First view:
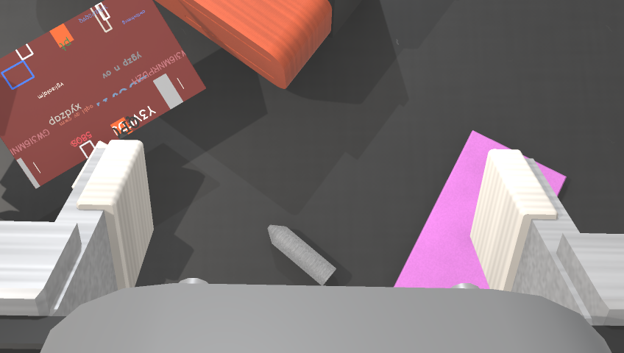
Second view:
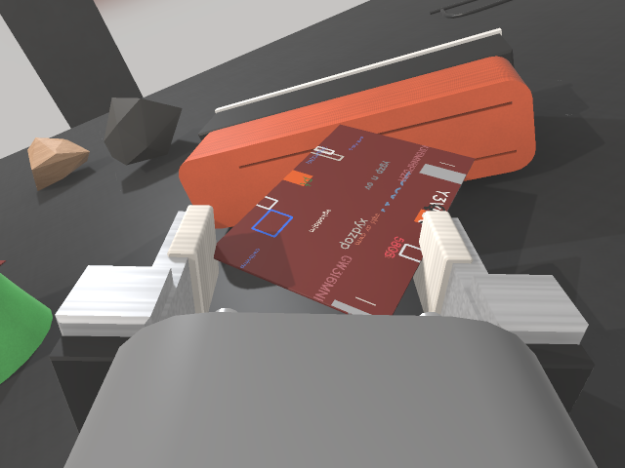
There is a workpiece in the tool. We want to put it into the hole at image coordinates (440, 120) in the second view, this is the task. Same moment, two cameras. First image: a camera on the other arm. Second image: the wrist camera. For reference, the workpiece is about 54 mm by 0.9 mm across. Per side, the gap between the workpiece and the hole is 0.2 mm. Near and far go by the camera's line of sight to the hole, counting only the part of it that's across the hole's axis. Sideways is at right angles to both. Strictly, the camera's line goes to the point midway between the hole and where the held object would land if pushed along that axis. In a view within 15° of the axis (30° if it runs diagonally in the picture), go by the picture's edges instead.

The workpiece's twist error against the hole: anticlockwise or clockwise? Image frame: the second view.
The twist error is clockwise.
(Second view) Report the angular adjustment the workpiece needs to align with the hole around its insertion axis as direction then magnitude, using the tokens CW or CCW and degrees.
CCW 20
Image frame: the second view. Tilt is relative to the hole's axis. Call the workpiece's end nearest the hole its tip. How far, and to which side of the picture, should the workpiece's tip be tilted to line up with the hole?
21° to the left
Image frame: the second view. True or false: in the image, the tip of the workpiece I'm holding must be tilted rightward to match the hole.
False
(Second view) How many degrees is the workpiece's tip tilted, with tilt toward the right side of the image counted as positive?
21°
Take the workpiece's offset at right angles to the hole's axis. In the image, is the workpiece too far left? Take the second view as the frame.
Yes
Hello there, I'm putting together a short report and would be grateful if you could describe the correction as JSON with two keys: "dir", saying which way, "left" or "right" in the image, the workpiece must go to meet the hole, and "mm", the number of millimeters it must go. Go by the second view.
{"dir": "right", "mm": 14.6}
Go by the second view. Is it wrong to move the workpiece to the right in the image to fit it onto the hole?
No
